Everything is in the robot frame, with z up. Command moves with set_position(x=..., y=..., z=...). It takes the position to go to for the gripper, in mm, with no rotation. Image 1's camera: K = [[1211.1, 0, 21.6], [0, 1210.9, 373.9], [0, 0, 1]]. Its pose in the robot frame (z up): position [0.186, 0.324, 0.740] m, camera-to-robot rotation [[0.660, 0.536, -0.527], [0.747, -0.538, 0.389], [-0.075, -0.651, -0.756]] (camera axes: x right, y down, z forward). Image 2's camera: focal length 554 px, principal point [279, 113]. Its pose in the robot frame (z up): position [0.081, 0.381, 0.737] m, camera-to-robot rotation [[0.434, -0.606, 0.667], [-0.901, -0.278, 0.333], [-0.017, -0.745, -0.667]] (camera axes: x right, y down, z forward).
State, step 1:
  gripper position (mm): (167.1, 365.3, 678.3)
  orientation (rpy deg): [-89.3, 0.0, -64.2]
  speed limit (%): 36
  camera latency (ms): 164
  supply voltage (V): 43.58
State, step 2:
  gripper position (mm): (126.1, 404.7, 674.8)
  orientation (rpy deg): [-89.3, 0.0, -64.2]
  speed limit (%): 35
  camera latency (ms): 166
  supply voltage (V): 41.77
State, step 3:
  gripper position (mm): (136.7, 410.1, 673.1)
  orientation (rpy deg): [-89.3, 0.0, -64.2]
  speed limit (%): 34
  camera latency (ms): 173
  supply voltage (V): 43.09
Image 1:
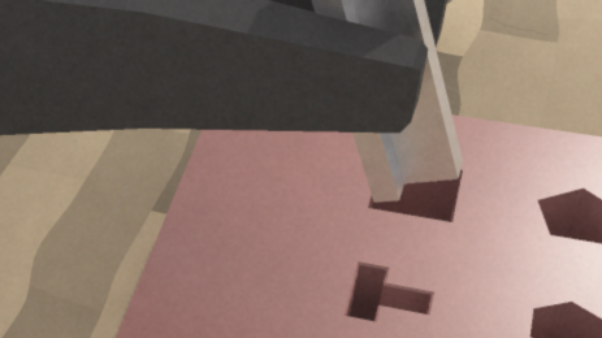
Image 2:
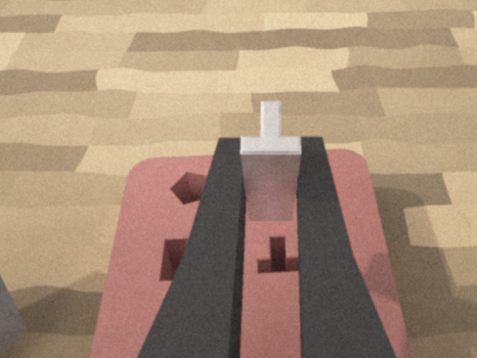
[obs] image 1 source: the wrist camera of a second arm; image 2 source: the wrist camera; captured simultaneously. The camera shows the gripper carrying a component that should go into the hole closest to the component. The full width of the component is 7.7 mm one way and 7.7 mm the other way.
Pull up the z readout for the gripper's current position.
673.1
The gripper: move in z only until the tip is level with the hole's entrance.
set_position(x=136.7, y=410.1, z=657.0)
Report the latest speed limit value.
34%
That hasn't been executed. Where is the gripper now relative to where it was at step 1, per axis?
(-30.4, 44.8, -5.2)
